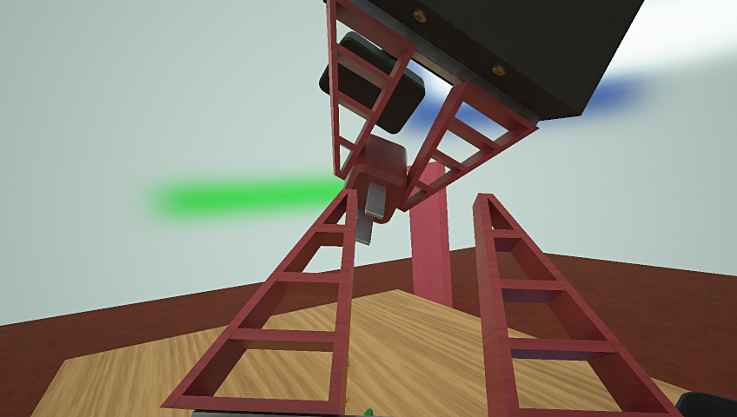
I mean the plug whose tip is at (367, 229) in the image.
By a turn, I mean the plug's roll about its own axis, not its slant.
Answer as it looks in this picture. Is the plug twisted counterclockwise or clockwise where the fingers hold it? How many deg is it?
counterclockwise, 9°

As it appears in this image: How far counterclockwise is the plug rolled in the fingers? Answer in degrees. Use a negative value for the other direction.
9

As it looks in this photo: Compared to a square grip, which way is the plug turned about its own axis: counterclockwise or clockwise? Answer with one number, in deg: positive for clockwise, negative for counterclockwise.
-9
